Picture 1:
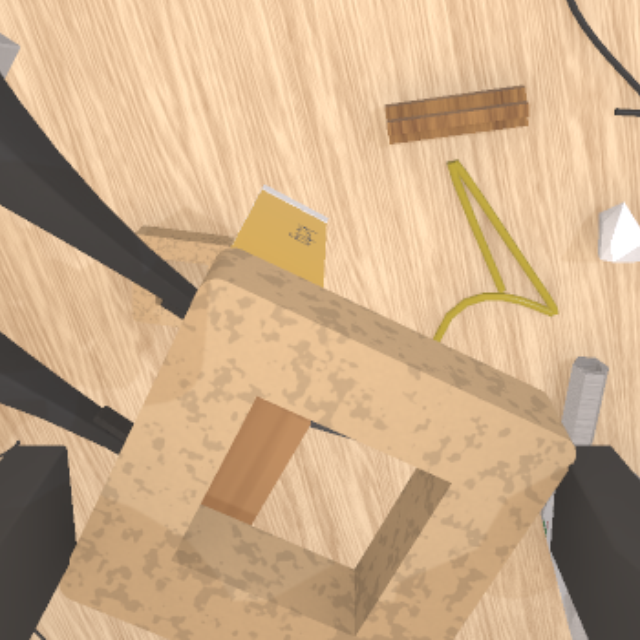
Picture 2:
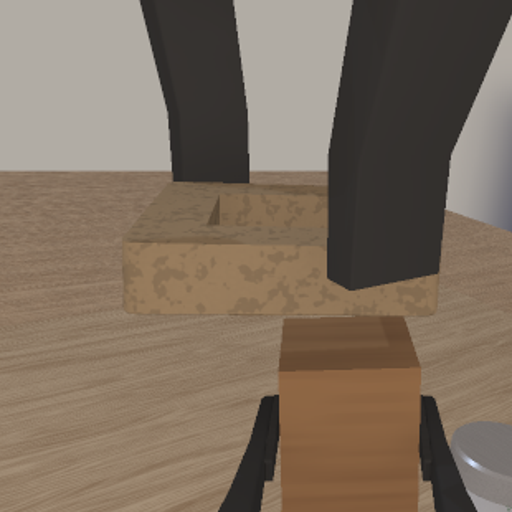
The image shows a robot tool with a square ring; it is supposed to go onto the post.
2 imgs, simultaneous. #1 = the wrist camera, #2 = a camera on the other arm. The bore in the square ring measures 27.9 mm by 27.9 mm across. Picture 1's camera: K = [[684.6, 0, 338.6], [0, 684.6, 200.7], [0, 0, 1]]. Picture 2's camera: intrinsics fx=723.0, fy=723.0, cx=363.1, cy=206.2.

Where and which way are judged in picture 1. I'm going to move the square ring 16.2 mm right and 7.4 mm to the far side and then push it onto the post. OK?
Not yet. That move goes the wrong way. Tilt the square ring's back end 3 degrees to the near side, pivoting on its leading end. Twist it 2 degrees clockwise, as seen from its back end. Move the square ring 16.2 mm left and 7.4 mm to the far side. Then slide it straight on.
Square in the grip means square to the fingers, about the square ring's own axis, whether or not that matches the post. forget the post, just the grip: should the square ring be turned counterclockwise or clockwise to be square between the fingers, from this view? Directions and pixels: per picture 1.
counterclockwise
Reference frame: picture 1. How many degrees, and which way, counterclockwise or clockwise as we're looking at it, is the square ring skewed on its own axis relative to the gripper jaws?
26 degrees clockwise
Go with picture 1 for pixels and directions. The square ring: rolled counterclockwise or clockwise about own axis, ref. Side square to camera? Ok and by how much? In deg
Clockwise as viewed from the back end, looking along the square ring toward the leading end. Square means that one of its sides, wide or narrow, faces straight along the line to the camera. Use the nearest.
Clockwise, 22 degrees
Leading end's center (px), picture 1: [313, 465]
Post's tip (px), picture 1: [210, 451]
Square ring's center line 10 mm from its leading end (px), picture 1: [309, 511]
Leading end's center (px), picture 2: [284, 268]
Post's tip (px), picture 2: [346, 340]
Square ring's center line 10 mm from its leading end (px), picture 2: [285, 220]
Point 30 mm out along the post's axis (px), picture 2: [346, 183]
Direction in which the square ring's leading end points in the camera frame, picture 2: [-0.05, 0.98, 0.21]
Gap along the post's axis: 10.3 mm
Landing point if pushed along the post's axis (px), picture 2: [285, 316]
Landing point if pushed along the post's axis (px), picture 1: [315, 428]
